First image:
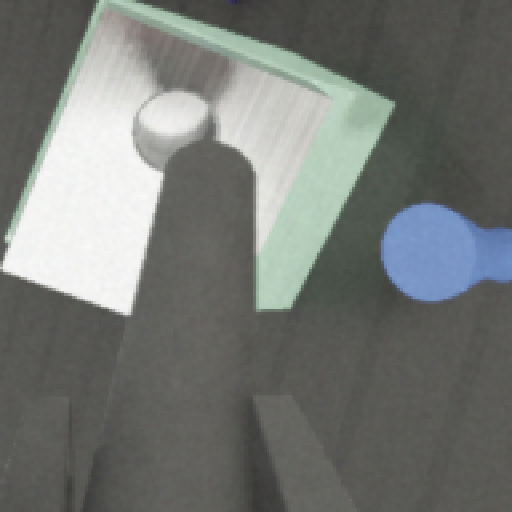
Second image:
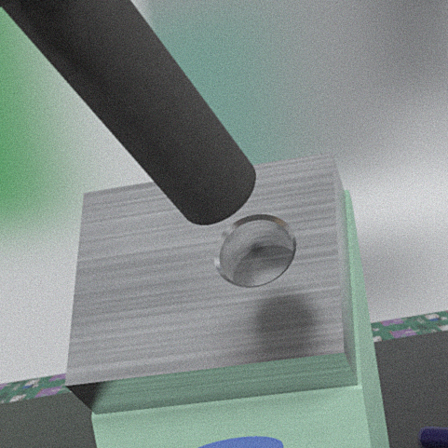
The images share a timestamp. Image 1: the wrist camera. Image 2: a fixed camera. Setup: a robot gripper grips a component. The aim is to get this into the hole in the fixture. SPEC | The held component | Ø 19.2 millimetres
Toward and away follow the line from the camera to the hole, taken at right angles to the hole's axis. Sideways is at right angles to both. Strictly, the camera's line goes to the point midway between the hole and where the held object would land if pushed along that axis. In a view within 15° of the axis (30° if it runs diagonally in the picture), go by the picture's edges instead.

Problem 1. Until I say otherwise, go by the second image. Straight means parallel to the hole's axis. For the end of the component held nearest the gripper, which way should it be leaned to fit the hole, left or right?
right
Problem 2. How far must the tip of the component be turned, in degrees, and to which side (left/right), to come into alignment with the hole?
9.2 degrees, left
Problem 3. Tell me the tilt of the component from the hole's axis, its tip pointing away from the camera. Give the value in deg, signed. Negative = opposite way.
-10.3
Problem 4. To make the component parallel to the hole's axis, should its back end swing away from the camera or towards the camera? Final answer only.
Towards
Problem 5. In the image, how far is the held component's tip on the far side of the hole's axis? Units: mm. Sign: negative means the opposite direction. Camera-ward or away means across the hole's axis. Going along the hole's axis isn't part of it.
-3.8
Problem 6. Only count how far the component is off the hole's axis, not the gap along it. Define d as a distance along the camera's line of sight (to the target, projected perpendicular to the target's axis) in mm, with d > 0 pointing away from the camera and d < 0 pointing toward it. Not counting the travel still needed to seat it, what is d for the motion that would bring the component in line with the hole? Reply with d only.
3.8
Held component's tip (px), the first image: [209, 183]
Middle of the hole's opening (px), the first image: [176, 132]
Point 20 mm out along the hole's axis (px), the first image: [184, 157]
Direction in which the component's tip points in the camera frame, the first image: [0.17, -0.43, 0.89]
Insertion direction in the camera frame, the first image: [-0.01, -0.28, 0.96]
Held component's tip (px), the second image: [218, 190]
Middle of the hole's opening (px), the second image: [254, 250]
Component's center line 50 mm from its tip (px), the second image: [90, 31]
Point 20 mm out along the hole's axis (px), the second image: [233, 207]
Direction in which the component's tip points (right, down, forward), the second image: [0.46, 0.53, 0.71]
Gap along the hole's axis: 33.1 mm
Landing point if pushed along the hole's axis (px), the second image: [255, 263]
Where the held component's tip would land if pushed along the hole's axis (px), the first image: [191, 138]
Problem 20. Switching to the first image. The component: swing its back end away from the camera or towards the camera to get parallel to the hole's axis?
Towards
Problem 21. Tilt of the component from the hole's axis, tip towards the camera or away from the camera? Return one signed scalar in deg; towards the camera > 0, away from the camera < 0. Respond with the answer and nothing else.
5.2
